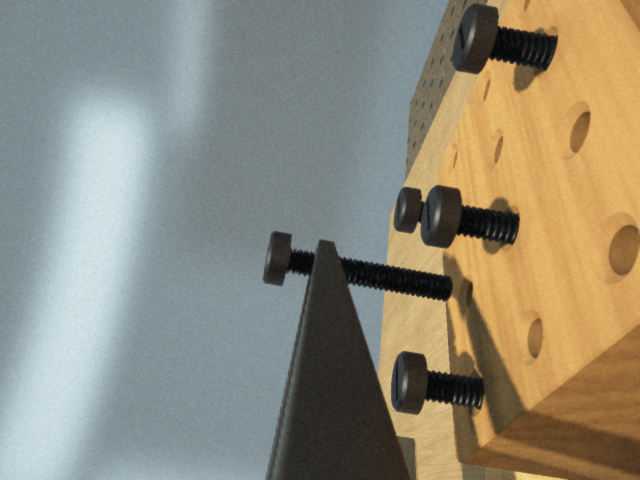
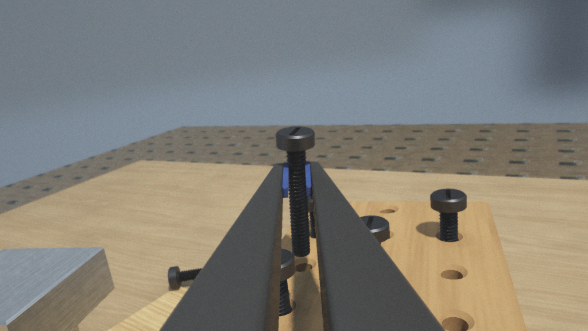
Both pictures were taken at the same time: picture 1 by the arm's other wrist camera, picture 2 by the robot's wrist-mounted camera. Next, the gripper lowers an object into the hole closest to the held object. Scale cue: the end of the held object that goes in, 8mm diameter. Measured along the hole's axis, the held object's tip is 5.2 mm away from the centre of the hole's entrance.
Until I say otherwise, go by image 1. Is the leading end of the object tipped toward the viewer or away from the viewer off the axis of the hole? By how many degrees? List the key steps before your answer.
If it were straight, the object would be seen about 73° from end-on
It's seen about 68° from end-on
Its back end leans 73 - 68 = 5° toward the viewer, so its leading end points away from the viewer
Answer: Away, 5°
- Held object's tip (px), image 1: (447,288)
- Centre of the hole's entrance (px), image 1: (465,294)
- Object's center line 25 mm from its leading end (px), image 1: (366,274)
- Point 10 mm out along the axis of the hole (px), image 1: (432,288)
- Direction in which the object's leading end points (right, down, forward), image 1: [0.98, 0.18, 0.12]
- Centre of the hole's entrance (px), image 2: (302,264)
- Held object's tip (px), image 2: (301,252)
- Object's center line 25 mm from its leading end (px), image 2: (298,200)
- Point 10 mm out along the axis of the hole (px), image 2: (299,243)
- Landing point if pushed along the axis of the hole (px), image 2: (302,263)
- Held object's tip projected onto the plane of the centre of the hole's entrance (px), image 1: (464,291)
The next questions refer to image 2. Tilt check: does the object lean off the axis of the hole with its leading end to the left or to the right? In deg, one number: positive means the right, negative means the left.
-4
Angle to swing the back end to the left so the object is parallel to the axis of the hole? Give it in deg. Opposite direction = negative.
4
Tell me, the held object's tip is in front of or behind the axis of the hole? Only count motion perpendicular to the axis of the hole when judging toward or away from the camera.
Behind
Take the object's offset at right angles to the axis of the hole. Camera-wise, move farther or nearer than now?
Nearer
